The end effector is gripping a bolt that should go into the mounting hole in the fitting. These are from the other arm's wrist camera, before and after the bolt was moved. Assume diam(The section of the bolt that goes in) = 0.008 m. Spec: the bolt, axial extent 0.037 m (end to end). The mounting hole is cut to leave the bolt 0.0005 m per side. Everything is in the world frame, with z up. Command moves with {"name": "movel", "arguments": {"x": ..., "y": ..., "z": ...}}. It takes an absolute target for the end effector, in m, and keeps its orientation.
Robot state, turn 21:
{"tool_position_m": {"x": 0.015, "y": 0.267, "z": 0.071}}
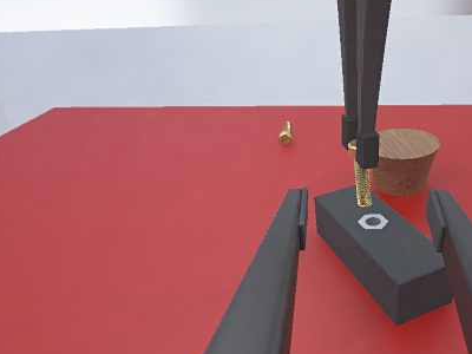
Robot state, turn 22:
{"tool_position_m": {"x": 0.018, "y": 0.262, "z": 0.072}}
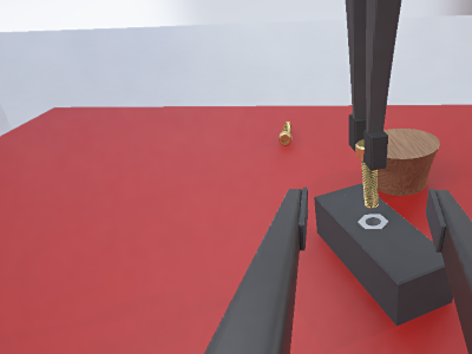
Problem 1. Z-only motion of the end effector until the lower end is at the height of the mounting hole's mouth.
{"name": "movel", "arguments": {"x": 0.018, "y": 0.262, "z": 0.060}}
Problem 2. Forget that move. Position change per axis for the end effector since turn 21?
{"x": 0.003, "y": -0.005, "z": 0.001}
